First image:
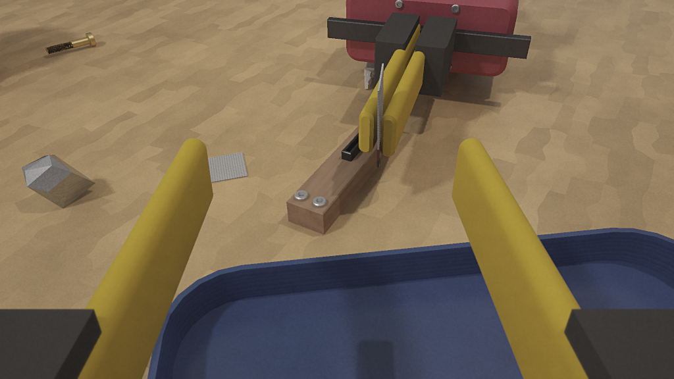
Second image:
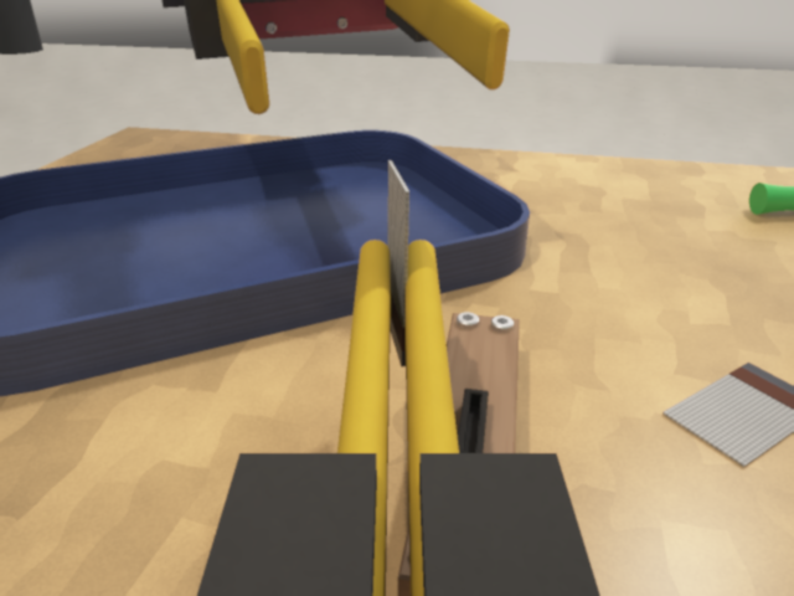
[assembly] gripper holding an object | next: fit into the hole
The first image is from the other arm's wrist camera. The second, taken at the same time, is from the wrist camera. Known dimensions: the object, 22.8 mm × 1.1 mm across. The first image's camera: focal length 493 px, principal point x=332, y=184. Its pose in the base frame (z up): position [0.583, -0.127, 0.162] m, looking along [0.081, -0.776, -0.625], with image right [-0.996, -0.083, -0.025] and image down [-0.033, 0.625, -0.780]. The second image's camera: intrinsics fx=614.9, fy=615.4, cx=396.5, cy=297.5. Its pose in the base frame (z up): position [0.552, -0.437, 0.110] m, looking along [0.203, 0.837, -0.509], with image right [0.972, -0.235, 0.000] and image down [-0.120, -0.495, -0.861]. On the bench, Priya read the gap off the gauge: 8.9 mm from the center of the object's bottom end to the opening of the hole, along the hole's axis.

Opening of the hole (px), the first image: x=358, y=138
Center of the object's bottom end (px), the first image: x=380, y=151
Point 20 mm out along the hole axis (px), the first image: x=358, y=105
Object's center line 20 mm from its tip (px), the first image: x=380, y=116
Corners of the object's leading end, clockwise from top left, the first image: x=380, y=137, x=383, y=137, x=379, y=167, x=376, y=166
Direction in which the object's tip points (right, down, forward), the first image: [0.06, 0.75, 0.66]
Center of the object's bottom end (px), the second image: x=395, y=340
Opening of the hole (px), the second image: x=472, y=428
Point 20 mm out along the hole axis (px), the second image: x=478, y=352
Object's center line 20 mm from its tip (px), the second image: x=396, y=262
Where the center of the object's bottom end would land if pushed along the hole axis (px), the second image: x=395, y=370
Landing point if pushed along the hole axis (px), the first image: x=379, y=166
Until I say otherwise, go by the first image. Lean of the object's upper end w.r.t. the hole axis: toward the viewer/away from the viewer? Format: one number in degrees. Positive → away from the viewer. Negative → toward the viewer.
-3
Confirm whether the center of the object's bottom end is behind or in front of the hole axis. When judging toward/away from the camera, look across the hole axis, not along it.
In front
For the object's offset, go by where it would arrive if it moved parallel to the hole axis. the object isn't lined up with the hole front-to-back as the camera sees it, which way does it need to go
back, away from the camera
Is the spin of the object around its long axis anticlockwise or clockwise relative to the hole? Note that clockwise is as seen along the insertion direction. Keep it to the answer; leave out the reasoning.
Anticlockwise
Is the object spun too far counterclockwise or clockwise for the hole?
Counterclockwise
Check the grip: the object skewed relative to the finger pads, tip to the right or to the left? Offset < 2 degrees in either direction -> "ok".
ok
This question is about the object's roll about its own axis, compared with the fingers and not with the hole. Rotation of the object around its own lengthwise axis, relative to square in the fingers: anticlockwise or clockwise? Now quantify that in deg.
9 degrees anticlockwise
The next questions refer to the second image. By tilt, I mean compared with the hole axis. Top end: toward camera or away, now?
away
